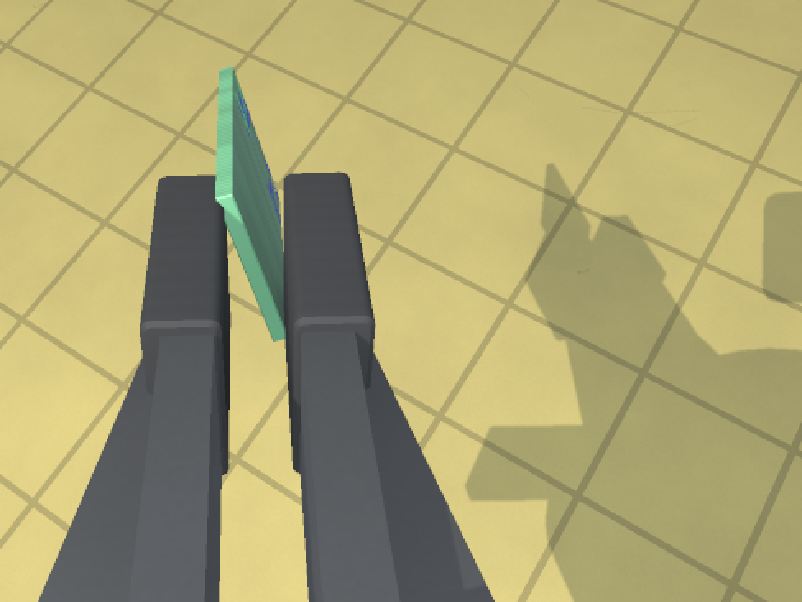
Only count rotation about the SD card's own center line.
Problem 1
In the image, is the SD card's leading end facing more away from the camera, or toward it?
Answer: away
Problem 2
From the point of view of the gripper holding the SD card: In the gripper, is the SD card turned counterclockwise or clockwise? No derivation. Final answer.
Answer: counterclockwise
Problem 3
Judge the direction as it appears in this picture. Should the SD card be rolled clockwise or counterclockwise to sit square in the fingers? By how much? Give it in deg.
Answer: clockwise, 16 degrees
